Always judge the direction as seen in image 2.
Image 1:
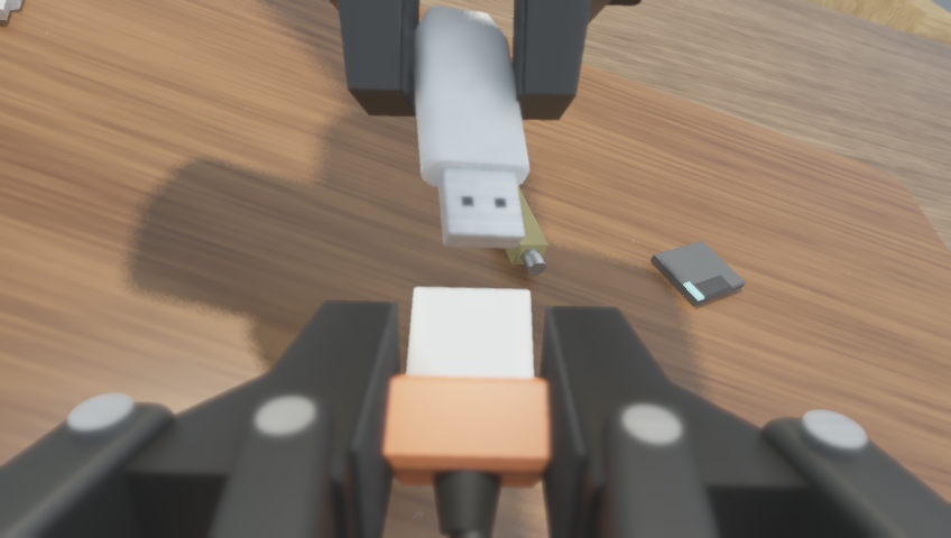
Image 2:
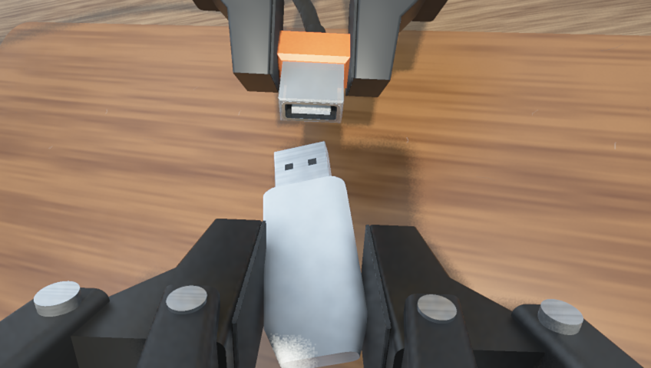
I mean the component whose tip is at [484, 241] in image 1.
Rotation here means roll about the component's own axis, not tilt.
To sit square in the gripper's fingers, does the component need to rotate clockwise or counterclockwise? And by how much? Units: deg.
clockwise, 14°

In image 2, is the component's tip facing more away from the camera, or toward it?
away
